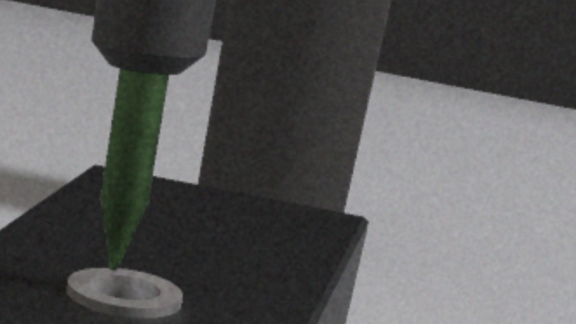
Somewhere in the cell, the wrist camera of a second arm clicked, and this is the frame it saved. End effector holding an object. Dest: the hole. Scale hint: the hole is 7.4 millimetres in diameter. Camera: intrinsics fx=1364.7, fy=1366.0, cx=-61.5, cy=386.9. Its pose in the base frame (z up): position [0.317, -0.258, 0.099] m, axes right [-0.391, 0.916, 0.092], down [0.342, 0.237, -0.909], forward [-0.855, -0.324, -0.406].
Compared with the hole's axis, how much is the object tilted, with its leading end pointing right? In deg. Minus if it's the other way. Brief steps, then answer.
Leading end at (113, 269)
20 mm back along its center line: (144, 71)
If it were straight, that would be at (143, 72)
The difference has a component of 0.9 px right
At about 10.47 px/mm, that's 0.9 / 10.47 = 0.1 mm
Its top leans asin(0.1 / 20) = 0° that way
=> 0

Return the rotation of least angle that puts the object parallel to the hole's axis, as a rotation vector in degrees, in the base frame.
[0, 3, 0]

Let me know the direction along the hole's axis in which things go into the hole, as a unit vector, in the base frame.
[0.00, 0.00, -1.00]

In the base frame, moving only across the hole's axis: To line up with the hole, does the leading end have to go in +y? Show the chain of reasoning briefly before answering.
Move right ≈ 1.5 mm, along [-0.23, 0.97, 0.00]
Move away from the camera ≈ 0.2 mm, along [-0.97, -0.23, 0.00]
y: 1.5 × 0.97 + 0.2 × -0.23 = 1.4 mm
=> Yes

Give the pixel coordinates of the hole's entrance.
(125, 287)

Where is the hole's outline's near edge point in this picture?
(123, 299)

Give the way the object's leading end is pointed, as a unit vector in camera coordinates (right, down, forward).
[-0.10, 0.92, 0.37]

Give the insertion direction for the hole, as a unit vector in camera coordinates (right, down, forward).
[-0.09, 0.91, 0.41]

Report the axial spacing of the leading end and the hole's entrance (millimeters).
1.7 mm

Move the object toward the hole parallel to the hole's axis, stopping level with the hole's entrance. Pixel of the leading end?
(110, 285)

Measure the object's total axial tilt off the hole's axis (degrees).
3°
